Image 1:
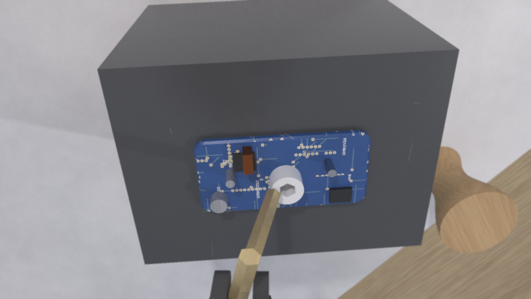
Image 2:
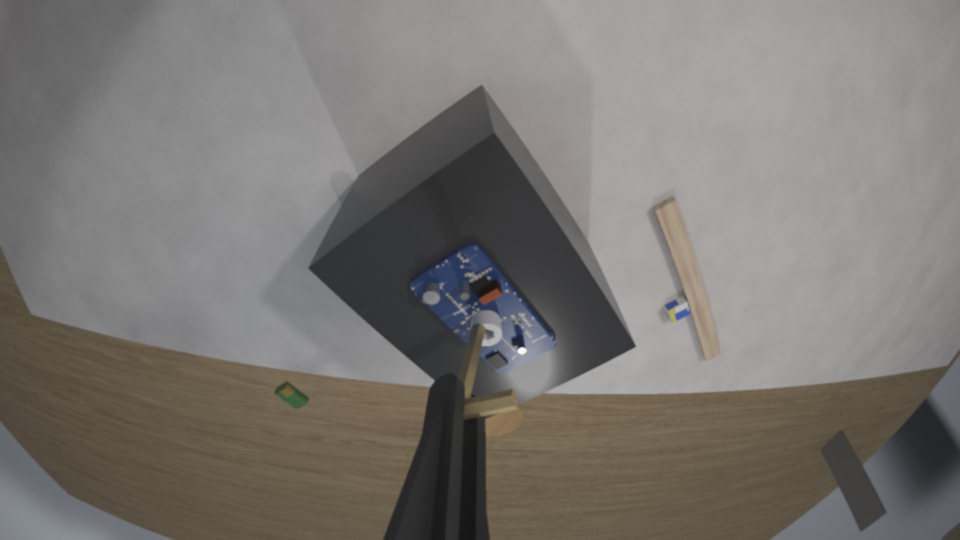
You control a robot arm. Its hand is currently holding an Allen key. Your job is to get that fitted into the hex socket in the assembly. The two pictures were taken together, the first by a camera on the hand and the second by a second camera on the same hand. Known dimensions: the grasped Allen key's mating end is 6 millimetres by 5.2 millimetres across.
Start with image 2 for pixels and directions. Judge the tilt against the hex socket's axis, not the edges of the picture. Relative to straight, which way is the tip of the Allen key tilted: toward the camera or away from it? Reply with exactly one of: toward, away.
away
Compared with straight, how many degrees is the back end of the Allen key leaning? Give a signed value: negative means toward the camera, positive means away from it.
-14°
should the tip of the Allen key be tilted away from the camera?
no
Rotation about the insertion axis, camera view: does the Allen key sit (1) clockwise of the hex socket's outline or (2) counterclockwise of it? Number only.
1
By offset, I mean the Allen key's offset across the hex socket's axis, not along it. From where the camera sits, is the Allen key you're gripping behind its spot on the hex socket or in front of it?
In front
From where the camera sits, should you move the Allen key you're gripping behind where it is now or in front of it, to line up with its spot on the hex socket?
Behind
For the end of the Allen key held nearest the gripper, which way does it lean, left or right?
left
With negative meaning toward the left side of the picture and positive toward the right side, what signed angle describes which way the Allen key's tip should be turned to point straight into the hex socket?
-8°
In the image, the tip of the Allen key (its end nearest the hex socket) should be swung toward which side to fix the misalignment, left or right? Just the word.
left
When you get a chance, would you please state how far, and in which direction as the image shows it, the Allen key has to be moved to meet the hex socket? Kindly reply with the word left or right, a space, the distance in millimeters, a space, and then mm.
right 3.1 mm
